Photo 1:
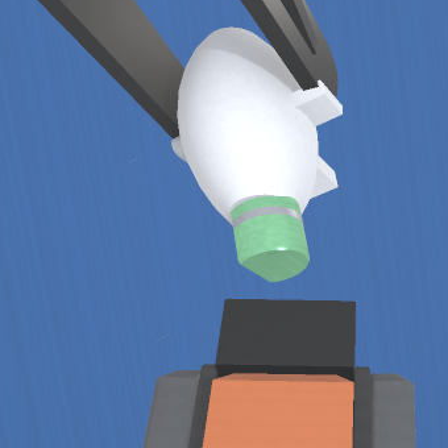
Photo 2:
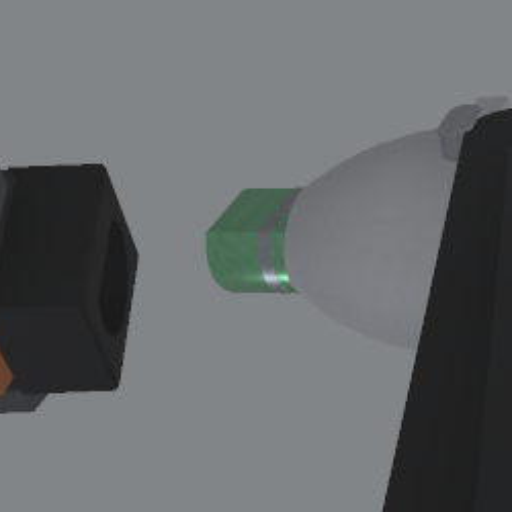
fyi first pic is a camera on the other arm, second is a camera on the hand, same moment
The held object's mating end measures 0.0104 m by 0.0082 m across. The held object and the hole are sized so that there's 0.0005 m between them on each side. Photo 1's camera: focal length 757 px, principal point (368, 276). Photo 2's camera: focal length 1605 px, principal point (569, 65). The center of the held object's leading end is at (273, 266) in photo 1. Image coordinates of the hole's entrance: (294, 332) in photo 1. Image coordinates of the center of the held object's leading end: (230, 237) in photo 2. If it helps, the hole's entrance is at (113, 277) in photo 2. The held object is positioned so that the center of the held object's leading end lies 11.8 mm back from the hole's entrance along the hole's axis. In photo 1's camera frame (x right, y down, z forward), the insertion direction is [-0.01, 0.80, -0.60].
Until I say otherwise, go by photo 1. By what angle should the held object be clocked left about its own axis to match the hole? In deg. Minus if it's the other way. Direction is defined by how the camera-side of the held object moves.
-26

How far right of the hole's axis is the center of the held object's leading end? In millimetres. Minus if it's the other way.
-3.6

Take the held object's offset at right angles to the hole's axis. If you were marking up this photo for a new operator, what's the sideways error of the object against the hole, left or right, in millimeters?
Left, 3.6 mm

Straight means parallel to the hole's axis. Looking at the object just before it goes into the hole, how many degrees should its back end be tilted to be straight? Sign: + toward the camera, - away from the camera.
-10°

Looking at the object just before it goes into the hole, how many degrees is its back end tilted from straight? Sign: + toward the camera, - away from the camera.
+10°

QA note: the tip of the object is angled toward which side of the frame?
Right

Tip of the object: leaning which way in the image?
Right

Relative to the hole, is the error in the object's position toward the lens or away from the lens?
Away from the lens

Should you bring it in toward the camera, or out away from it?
In toward the camera

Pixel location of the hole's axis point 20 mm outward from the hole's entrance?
(304, 215)

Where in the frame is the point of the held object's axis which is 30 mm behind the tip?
(243, 97)

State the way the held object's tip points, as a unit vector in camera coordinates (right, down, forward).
[0.21, 0.89, -0.41]

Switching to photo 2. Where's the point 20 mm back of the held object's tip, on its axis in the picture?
(427, 237)

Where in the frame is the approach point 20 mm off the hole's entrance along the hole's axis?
(321, 269)

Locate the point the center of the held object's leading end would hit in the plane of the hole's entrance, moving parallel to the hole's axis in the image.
(106, 242)

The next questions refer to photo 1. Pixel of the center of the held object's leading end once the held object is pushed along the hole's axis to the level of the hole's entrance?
(265, 338)
